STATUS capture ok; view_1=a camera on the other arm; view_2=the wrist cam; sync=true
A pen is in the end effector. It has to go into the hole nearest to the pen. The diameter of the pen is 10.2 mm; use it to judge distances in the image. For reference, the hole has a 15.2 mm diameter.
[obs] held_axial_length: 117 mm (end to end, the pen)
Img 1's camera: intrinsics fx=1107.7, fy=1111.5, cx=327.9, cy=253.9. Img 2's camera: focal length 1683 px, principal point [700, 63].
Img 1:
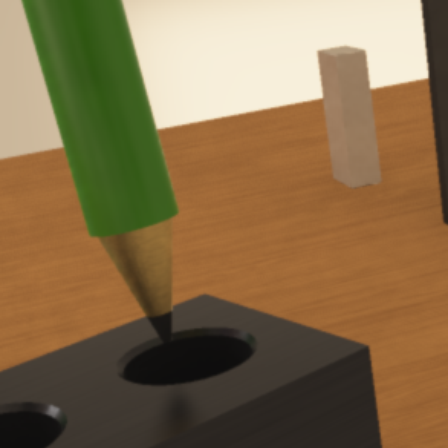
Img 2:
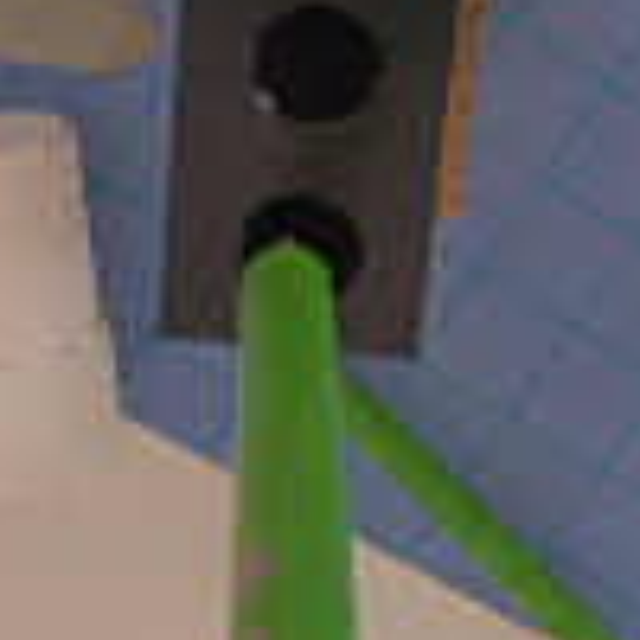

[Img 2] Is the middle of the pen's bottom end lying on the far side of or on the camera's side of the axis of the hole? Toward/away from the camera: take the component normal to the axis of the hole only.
camera's side

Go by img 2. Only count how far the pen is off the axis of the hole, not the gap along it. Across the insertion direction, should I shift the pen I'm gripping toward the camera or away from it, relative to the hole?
I should shift it away from the camera.

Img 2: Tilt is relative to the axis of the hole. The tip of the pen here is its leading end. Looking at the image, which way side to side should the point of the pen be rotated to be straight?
Right

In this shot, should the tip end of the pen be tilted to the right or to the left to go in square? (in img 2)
It should be tilted to the right.

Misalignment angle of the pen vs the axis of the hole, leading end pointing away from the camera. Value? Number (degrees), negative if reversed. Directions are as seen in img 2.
3

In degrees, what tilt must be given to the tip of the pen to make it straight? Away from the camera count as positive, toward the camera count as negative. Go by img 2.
-3°
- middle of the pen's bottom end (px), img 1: [167, 341]
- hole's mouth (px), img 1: [186, 354]
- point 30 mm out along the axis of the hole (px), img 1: [140, 101]
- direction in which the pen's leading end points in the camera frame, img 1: [0.23, 0.95, 0.22]
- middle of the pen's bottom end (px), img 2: [285, 239]
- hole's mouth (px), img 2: [299, 253]
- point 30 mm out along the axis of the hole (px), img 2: [268, 364]
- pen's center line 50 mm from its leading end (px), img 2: [289, 439]
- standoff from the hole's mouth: 3.3 mm
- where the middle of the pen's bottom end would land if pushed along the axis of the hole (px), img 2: [288, 229]
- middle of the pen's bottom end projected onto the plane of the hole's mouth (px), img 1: [172, 367]

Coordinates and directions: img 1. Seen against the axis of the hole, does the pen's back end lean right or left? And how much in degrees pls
left, 5°

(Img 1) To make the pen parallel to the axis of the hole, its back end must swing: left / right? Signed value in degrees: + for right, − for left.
5

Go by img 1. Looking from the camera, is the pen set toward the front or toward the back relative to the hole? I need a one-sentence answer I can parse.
It is set toward the front.
